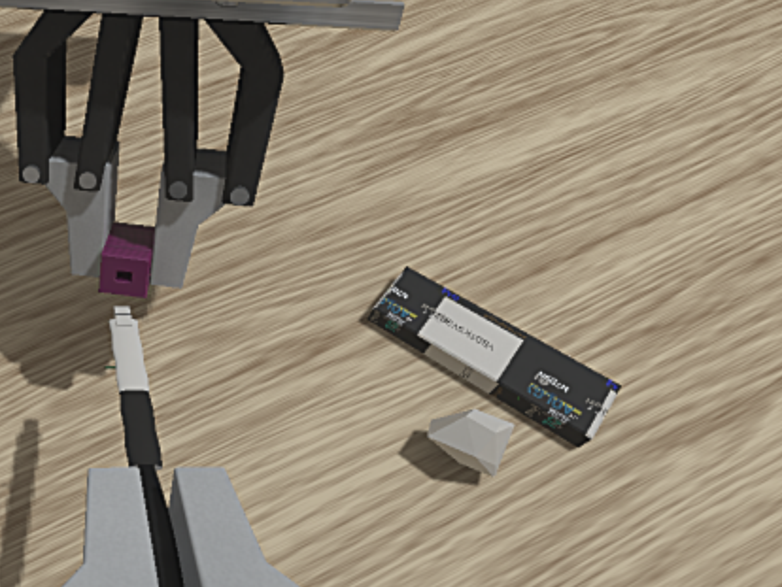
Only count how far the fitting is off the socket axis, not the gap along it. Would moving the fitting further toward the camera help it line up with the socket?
Yes

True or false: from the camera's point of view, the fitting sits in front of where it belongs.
False

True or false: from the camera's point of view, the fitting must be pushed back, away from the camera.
False

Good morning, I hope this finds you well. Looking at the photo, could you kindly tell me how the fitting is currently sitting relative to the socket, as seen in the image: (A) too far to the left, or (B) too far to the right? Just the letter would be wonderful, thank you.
B

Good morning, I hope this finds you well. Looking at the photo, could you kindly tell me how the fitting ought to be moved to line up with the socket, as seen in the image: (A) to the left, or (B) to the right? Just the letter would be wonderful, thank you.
A

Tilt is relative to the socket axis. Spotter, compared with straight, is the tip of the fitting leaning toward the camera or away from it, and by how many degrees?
Toward the camera, 7°

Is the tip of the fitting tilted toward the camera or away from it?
toward

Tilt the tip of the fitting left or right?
Right
